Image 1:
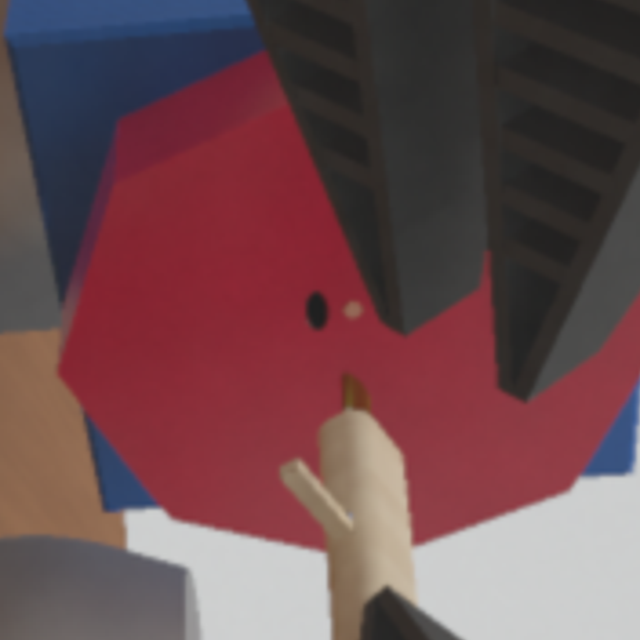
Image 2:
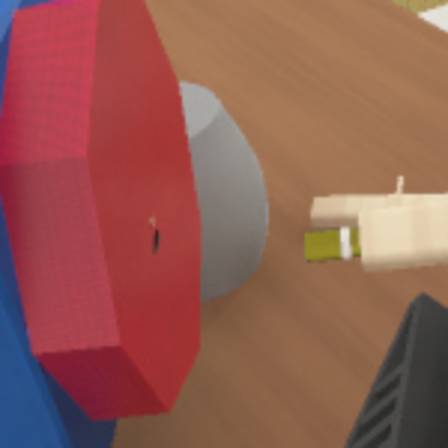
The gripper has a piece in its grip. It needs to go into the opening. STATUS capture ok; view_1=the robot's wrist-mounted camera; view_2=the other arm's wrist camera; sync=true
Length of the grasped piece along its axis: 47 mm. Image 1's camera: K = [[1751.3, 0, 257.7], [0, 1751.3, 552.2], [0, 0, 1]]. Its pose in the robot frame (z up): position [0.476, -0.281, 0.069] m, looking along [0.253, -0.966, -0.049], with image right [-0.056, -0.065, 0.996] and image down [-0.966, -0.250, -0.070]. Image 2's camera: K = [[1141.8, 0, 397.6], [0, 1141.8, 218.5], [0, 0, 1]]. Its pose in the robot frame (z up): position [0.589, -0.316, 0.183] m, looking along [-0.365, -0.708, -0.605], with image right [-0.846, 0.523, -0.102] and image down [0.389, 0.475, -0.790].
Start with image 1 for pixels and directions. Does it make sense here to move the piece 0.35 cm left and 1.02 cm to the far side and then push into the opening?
Not yet. Roll the piece 28° clockwise, as seen from its tail end. Then make that move, and guide it straight in.
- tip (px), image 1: (355, 388)
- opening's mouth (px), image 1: (317, 311)
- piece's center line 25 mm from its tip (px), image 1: (370, 564)
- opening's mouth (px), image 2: (156, 241)
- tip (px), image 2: (305, 247)
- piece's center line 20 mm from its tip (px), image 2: (430, 234)
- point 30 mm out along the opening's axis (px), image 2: (332, 223)
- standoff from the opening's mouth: 2.62 cm
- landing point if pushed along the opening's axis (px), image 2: (142, 264)
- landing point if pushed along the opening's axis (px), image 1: (342, 236)
